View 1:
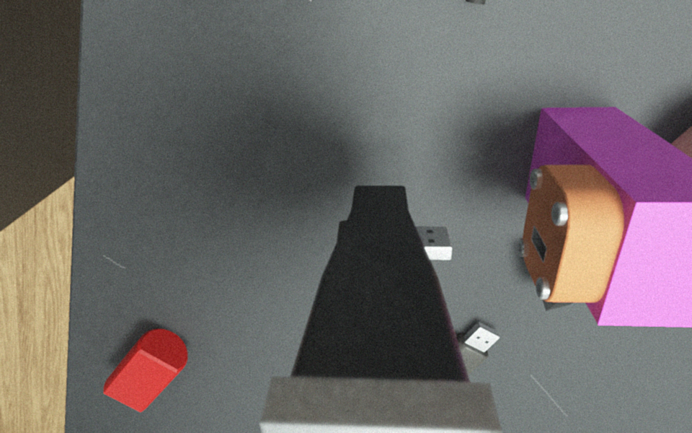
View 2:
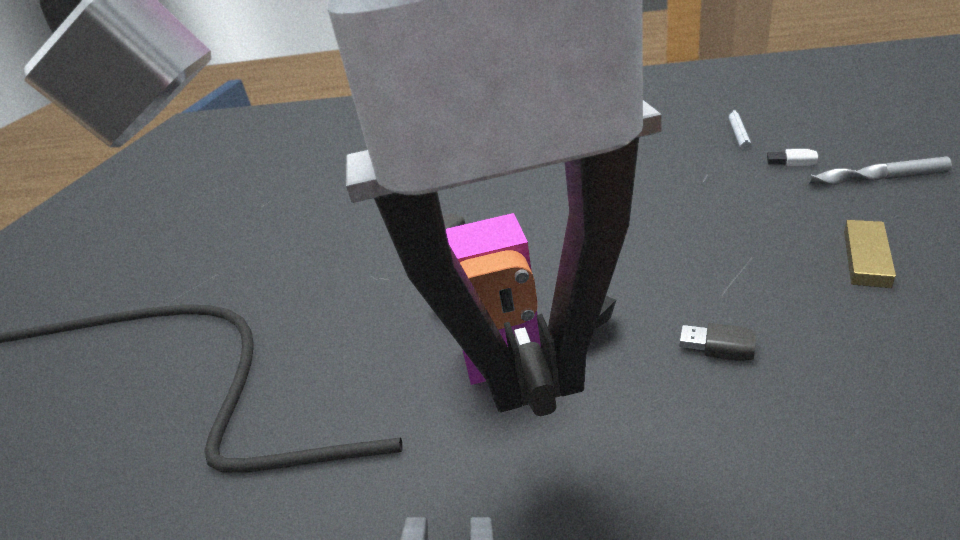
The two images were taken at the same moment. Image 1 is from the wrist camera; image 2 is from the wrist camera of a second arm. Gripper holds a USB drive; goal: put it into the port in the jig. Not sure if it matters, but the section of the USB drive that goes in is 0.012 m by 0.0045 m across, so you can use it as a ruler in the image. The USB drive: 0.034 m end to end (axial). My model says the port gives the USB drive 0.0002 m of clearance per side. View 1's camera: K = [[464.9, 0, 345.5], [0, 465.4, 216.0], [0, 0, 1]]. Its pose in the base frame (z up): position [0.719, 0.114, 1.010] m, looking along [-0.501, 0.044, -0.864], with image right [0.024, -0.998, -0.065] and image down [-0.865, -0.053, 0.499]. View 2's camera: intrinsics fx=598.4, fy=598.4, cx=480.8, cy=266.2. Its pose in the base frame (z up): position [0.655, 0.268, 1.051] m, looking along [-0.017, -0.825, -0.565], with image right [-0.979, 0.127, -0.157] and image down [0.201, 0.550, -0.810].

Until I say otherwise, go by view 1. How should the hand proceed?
It's lined up and straight, so slide it straight in.
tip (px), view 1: [449, 242]
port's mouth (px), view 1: [538, 243]
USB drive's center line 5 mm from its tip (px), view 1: [432, 242]
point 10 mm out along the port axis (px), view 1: [504, 243]
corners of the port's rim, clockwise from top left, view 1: [534, 226], [546, 248], [543, 262], [531, 239]
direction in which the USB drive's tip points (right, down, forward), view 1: [1.00, 0.00, -0.07]
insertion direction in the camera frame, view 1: [1.00, 0.01, -0.07]
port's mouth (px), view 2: [506, 300]
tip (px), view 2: [521, 339]
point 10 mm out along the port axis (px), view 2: [511, 314]
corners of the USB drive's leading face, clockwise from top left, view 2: [513, 329], [525, 327], [528, 349], [517, 351]
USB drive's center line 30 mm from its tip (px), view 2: [541, 393]
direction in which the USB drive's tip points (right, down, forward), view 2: [-0.18, -0.54, 0.82]
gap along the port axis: 26.6 mm
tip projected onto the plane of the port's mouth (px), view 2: [506, 300]
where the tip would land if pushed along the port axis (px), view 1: [538, 243]
